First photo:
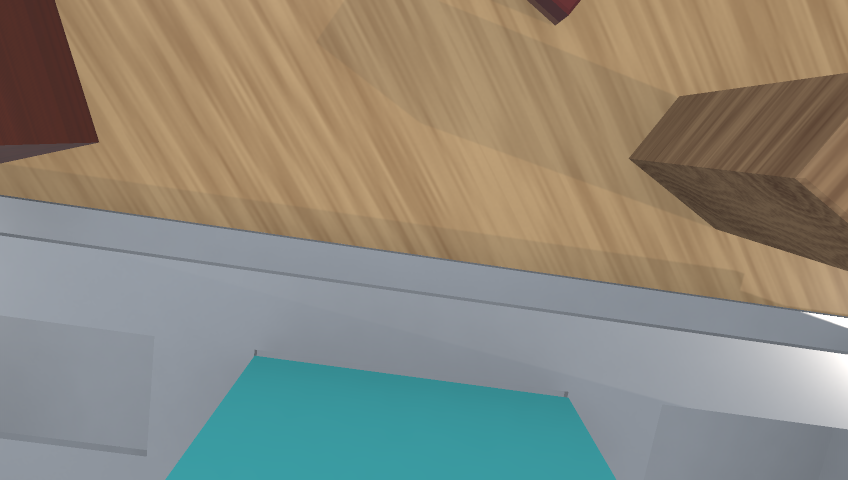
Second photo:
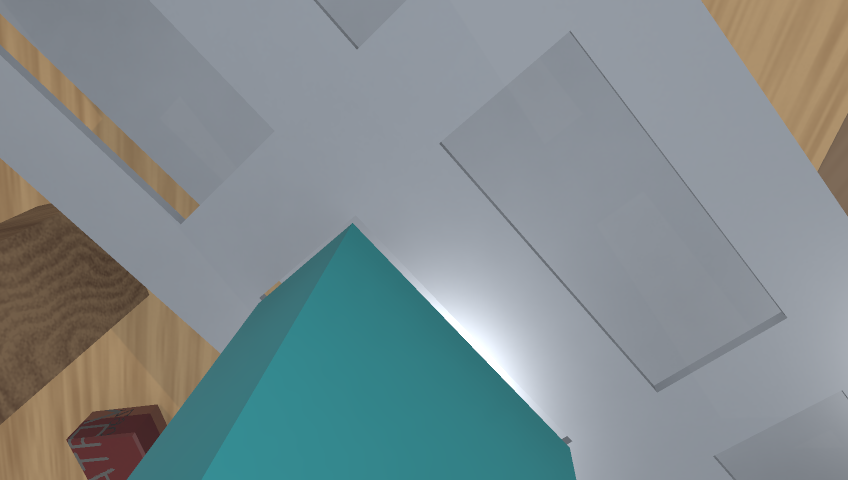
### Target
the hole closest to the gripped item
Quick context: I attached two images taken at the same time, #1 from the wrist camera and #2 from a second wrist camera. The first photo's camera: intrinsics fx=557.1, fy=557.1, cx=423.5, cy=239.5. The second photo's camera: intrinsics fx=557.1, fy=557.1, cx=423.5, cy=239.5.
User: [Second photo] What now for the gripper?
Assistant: It's lined up and straight, so push it straight in.
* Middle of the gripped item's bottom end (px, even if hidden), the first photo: [404, 433]
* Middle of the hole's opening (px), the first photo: [404, 430]
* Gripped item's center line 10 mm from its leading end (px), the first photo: [403, 467]
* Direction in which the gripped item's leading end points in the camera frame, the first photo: [-0.02, -0.19, 0.98]
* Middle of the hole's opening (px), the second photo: [420, 371]
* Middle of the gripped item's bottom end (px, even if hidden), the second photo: [419, 375]
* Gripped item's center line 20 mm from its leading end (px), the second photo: [404, 464]
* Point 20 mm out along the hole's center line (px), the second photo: [406, 458]
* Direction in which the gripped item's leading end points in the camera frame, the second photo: [0.09, -0.38, 0.92]
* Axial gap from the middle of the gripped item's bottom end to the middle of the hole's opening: 1.2 mm
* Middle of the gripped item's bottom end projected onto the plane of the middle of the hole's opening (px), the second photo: [419, 371]
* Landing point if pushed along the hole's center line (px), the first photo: [404, 430]
